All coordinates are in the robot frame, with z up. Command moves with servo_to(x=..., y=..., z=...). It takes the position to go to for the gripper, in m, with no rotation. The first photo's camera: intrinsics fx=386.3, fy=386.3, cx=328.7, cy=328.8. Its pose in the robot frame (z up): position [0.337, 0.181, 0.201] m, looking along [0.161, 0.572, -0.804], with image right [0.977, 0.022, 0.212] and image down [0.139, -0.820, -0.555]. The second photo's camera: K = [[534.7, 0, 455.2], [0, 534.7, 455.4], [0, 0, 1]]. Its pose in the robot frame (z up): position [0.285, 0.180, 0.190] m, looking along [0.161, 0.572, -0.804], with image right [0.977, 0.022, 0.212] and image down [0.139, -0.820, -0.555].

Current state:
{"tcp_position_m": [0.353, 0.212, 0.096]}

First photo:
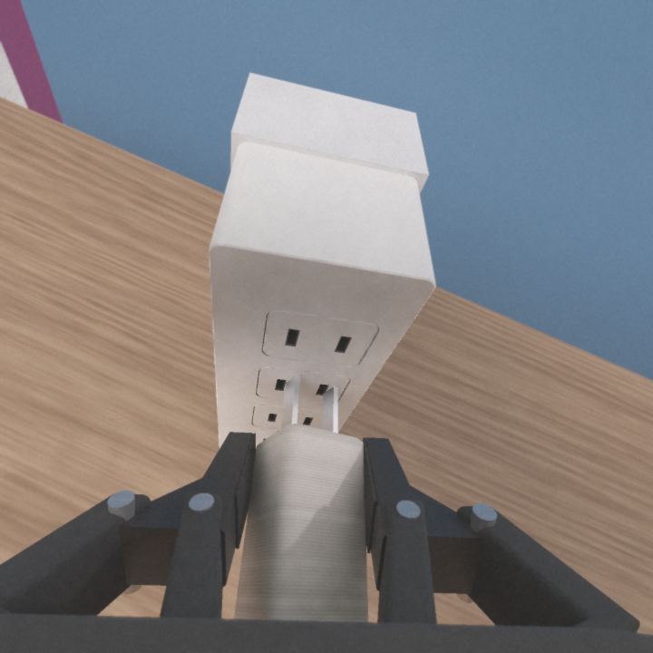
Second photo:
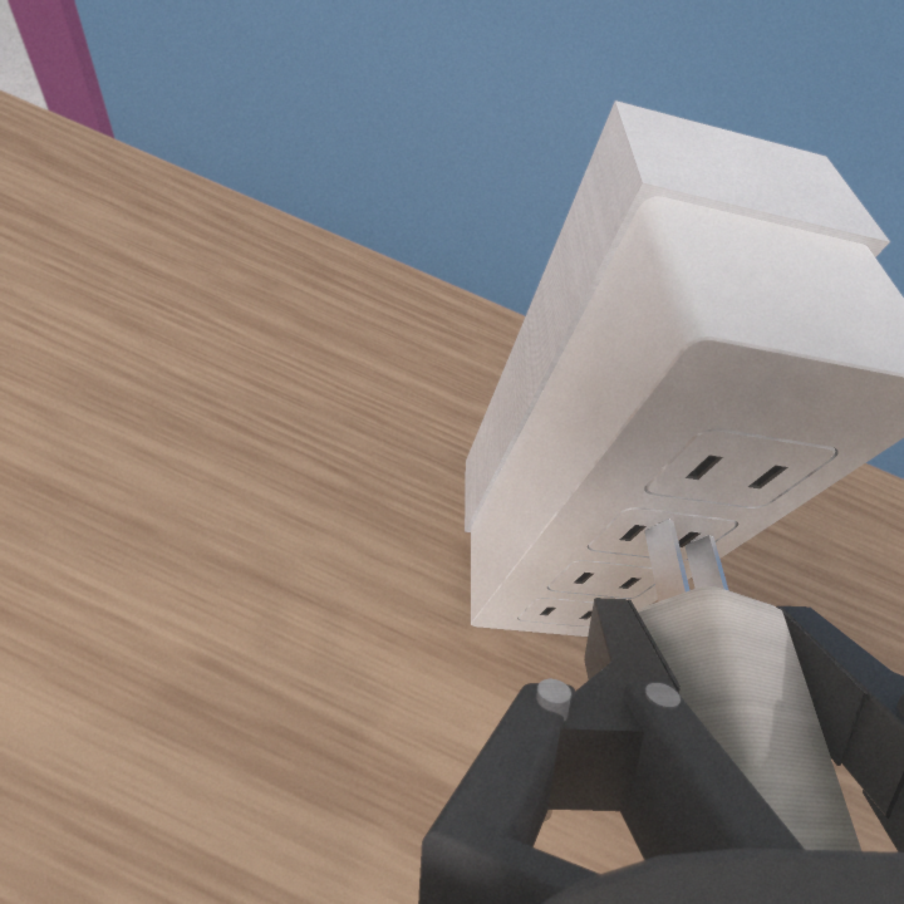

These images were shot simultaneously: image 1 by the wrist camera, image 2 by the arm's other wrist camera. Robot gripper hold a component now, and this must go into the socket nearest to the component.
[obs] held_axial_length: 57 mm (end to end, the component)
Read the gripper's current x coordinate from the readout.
0.353
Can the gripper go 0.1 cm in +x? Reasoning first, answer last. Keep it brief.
Now at [0.353, 0.212, 0.096]
Move by [0.001, 0.000, 0.000]
x: 0.353 + 0.001 = 0.354
y: 0.212 + 0.000 = 0.212
z: 0.096 + 0.000 = 0.096
=> servo_to(x=0.354, y=0.212, z=0.096)
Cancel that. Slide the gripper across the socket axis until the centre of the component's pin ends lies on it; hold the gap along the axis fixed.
servo_to(x=0.350, y=0.212, z=0.093)
